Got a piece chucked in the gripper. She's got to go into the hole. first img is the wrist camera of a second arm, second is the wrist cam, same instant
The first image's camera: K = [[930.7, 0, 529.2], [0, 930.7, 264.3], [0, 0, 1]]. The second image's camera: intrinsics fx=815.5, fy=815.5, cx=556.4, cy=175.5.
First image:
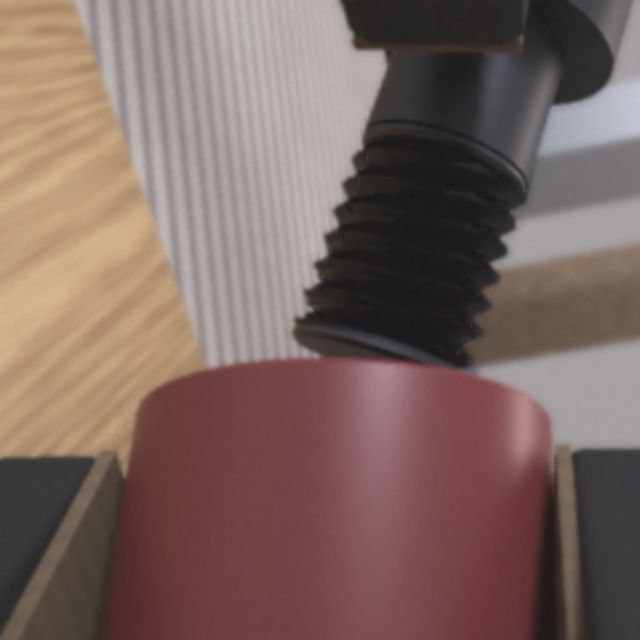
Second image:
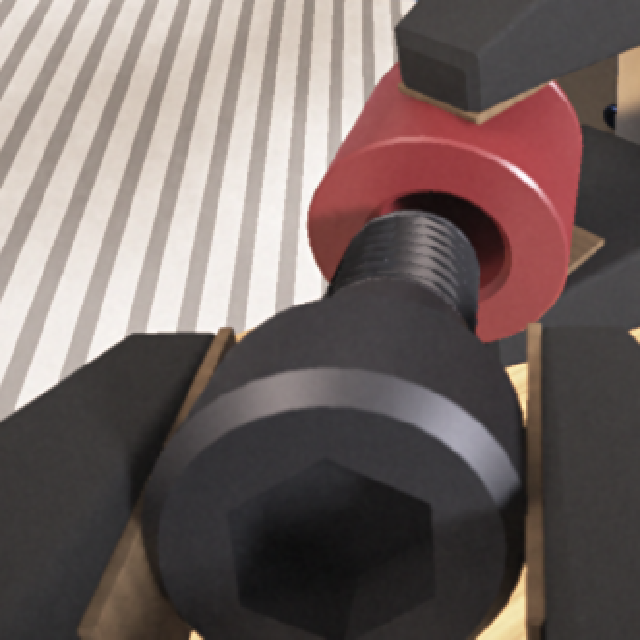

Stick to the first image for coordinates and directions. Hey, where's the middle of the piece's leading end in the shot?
(377, 365)
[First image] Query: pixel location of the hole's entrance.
(351, 423)
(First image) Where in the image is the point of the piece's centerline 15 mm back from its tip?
(430, 205)
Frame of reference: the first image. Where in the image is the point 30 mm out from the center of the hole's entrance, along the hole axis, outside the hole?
(372, 113)
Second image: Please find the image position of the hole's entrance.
(436, 252)
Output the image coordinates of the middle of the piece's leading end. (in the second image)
(411, 271)
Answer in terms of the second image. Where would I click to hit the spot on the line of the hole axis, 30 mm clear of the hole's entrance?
(367, 460)
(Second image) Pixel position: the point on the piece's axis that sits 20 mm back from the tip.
(387, 359)
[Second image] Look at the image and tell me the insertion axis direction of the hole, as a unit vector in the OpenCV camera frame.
[0.09, -0.56, 0.83]
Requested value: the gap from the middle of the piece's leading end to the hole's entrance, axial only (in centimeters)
0.5
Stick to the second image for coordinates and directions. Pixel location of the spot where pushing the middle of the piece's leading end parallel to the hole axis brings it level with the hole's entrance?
(422, 241)
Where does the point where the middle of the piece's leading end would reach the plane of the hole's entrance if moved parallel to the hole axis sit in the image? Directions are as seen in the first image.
(373, 428)
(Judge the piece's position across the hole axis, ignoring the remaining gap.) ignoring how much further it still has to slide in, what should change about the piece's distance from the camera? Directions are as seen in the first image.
make it closer
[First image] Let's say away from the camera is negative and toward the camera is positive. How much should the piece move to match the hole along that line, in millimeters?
+1 mm
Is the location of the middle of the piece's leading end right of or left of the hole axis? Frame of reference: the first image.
Right
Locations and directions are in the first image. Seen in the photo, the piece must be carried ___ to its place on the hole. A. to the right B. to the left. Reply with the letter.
B
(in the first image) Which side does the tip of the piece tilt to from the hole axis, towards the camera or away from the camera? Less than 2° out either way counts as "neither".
Away
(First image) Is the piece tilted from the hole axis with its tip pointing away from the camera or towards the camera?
Away
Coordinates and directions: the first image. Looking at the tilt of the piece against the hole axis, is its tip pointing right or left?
Left
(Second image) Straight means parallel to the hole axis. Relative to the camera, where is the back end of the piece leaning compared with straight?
Toward the camera
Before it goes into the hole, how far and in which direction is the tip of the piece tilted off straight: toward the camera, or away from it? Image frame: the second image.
18.8° away from the camera
